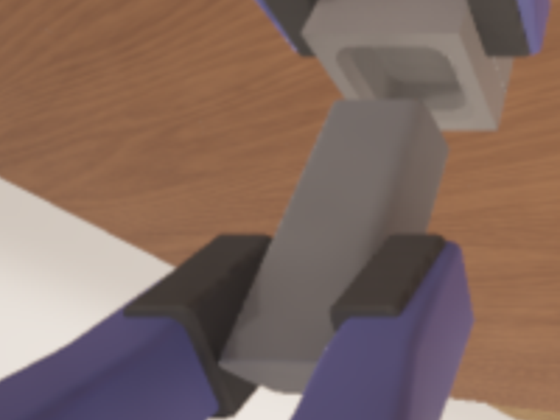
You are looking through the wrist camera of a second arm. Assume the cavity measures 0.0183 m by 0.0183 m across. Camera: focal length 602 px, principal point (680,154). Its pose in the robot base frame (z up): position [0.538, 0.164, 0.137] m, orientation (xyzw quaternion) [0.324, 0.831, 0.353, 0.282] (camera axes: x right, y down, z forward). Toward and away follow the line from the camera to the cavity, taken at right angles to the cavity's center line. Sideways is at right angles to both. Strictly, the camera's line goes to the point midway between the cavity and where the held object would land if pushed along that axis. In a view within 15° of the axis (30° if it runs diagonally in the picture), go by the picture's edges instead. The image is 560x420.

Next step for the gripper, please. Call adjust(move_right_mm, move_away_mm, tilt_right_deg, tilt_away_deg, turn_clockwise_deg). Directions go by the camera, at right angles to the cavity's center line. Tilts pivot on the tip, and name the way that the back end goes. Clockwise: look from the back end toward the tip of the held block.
adjust(0.0, 0.0, 0, 0, 0)
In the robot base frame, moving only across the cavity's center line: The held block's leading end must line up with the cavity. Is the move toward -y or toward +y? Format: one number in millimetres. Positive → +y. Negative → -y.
0.0
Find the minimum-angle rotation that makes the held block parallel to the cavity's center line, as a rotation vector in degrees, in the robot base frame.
[0, 0, 0]
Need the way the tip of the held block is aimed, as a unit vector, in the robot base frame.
[0.13, -0.20, -0.97]
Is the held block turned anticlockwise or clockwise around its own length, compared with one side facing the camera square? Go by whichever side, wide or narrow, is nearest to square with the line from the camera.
Anticlockwise
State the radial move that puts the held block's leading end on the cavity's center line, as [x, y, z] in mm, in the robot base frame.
[0.0, 0.0, 0.0]
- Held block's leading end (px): (394,127)
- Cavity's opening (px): (408,86)
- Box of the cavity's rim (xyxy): [340, 53, 469, 116]
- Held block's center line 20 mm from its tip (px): (360,222)
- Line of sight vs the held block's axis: 56°
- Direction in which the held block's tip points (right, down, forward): [0.00, -0.81, 0.58]
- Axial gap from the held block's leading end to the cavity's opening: 10.0 mm
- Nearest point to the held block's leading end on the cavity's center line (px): (394,127)
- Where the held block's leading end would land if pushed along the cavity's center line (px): (408,86)
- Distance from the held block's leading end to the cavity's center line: 0.0 mm
